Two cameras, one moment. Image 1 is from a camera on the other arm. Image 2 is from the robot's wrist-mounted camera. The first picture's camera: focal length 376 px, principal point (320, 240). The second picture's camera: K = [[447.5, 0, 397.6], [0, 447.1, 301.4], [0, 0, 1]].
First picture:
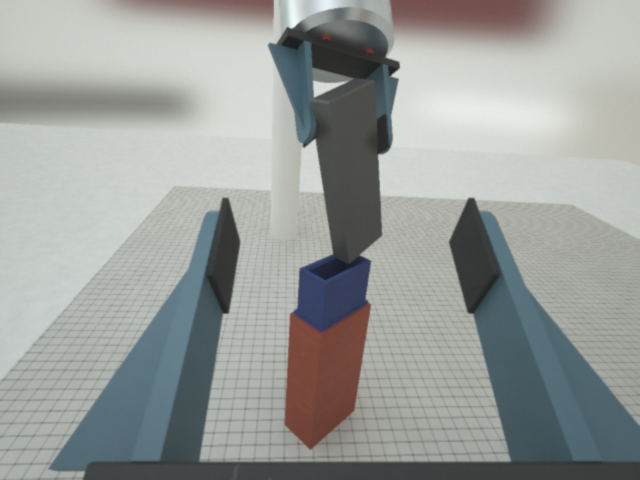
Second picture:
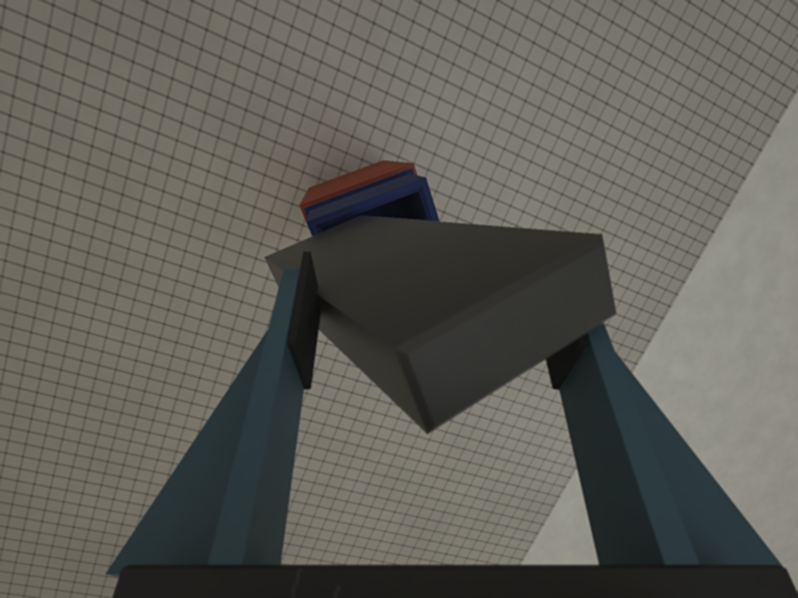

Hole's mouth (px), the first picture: (336, 264)
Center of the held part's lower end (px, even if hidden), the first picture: (358, 247)
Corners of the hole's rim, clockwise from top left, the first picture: (308, 268), (346, 251), (363, 260), (325, 278)
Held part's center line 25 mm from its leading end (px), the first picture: (355, 221)
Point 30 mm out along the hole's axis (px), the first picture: (340, 228)
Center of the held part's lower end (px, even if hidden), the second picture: (321, 253)
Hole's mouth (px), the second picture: (377, 229)
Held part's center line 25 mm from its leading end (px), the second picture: (339, 260)
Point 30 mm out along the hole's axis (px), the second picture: (386, 242)
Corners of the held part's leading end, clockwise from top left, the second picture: (268, 258), (358, 219), (369, 249), (282, 289)
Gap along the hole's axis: 7 mm
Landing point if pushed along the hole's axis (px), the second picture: (321, 250)
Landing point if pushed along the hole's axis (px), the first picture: (357, 254)
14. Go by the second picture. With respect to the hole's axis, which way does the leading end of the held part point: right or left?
Left
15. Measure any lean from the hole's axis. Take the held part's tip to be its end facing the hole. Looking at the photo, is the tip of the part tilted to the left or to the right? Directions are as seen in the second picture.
To the left.
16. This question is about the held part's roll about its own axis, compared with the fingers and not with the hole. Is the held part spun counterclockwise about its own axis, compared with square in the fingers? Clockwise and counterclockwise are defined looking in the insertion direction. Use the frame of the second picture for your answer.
Yes
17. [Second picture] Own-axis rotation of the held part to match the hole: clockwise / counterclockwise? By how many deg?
0°
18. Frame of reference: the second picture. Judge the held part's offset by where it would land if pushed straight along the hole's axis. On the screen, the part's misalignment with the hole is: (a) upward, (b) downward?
(b) downward
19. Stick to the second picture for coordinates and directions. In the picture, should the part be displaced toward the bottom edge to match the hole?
No
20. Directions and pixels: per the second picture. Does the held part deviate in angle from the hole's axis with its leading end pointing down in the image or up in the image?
Down
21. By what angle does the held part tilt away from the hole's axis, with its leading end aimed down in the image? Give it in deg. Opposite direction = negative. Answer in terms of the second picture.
5
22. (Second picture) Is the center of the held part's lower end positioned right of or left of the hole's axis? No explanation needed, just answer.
Left
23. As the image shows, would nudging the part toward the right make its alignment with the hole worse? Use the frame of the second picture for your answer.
No
